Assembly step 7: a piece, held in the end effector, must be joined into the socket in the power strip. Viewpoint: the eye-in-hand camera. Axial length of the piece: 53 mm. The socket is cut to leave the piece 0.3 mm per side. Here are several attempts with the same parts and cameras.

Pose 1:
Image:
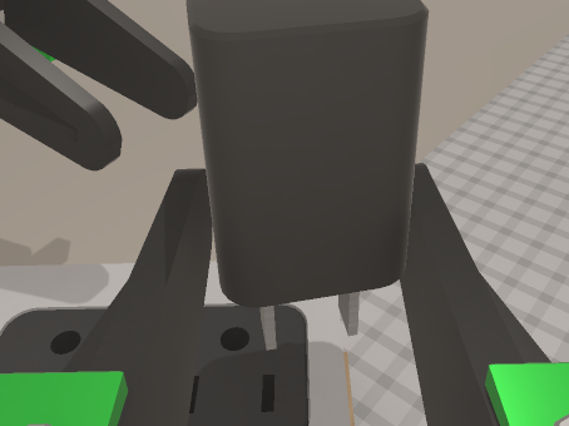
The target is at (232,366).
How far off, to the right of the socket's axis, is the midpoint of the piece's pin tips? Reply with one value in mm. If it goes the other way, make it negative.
12.4
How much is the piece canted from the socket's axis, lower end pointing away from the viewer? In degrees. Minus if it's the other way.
0
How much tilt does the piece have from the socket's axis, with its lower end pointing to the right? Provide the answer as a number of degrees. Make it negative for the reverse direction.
0
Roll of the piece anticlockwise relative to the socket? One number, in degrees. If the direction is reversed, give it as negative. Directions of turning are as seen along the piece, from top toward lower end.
10
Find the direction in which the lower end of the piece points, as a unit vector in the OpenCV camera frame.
[0.03, 0.87, 0.50]

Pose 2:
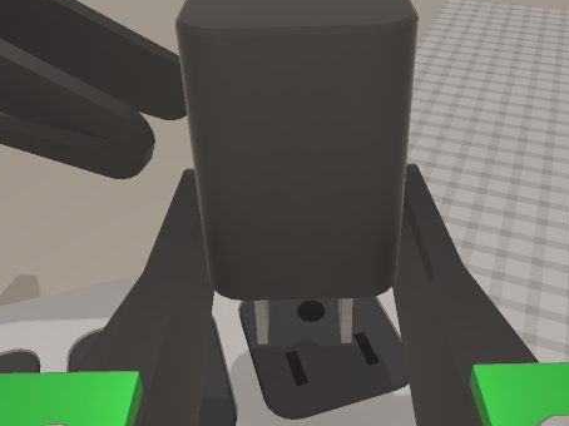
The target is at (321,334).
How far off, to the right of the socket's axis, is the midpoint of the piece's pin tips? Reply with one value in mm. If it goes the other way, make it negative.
-3.0
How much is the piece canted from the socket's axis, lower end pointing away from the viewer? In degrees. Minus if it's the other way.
0
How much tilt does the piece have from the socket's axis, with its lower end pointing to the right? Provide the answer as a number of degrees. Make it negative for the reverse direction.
0
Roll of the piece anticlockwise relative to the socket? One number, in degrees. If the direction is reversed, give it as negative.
-17
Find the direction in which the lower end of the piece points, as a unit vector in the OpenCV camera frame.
[0.03, 0.87, 0.50]

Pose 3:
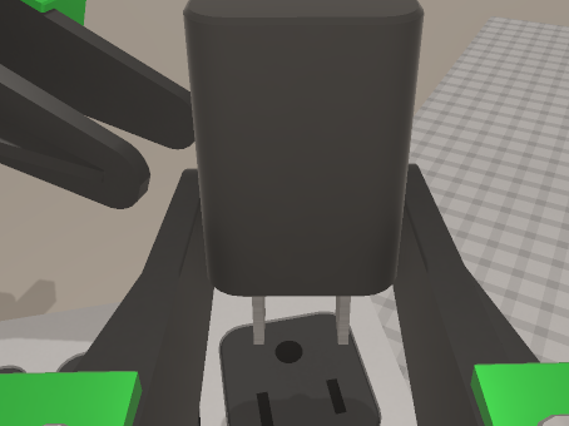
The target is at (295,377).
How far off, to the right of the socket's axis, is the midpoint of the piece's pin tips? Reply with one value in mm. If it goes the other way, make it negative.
1.3
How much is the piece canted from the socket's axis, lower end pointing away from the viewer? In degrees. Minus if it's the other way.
-2
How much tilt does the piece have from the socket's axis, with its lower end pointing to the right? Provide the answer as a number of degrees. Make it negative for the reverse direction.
-1
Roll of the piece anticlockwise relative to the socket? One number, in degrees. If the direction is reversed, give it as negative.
-11
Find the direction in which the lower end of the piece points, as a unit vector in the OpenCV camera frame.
[0.00, 0.88, 0.47]

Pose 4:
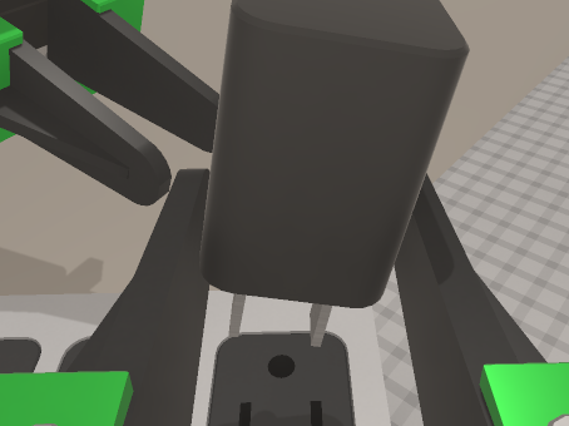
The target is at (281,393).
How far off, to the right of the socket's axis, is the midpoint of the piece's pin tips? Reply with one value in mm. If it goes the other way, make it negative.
0.0
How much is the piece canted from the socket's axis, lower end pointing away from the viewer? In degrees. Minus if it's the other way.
2
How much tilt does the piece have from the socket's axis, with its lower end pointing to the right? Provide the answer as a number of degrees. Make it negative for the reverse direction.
-11
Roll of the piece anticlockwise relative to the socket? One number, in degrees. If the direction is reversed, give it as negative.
0
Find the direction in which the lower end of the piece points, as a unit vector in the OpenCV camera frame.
[-0.17, 0.85, 0.50]
